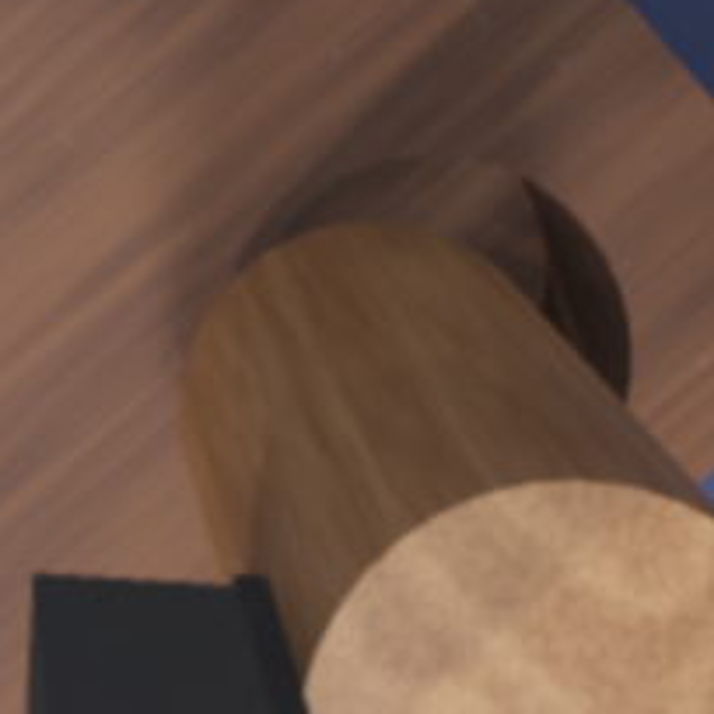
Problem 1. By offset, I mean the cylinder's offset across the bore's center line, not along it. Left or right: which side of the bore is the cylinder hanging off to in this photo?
left
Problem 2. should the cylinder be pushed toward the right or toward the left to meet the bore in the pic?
toward the right
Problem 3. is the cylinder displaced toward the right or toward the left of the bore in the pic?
toward the left
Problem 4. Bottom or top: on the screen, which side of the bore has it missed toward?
bottom
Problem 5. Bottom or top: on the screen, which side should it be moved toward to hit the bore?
top
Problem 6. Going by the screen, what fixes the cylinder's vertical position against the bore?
Bring it higher
